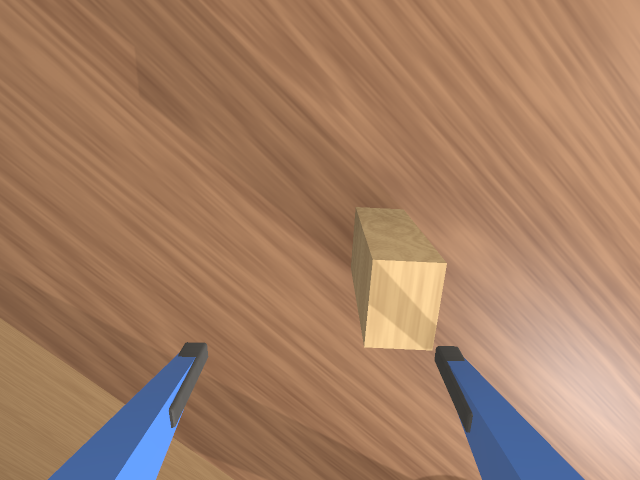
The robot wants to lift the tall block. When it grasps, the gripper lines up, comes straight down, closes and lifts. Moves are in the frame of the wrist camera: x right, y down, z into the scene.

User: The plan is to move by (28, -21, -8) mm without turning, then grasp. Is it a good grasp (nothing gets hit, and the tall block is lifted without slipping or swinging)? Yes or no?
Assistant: No

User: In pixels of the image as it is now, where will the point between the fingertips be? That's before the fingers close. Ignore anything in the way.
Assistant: (395, 304)

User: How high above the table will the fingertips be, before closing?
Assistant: 87 mm

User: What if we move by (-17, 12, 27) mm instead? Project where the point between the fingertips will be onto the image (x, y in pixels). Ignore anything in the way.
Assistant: (285, 360)

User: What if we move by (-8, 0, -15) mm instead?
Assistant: (298, 363)

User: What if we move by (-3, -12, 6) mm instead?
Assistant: (315, 318)

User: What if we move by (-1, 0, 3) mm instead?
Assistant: (319, 348)
